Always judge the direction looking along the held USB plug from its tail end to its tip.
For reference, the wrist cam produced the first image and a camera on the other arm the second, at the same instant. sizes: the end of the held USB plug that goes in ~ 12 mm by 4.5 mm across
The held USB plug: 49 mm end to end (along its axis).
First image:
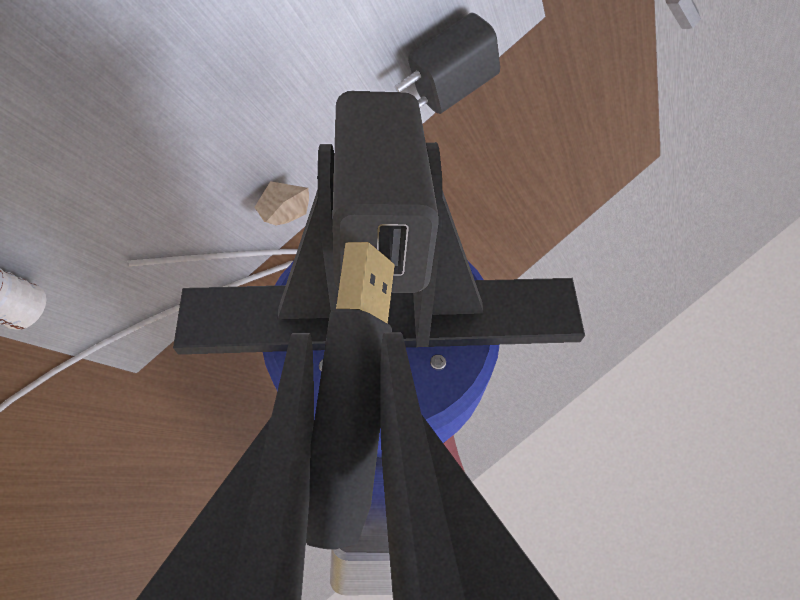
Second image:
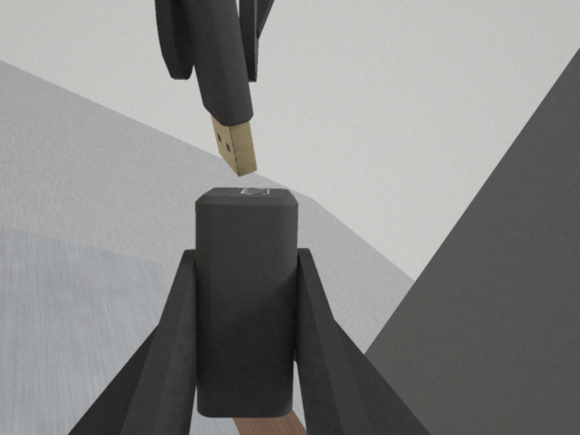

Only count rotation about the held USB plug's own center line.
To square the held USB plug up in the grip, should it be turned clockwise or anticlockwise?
clockwise

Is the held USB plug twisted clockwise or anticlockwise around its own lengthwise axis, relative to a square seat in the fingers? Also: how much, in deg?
anticlockwise, 27 degrees
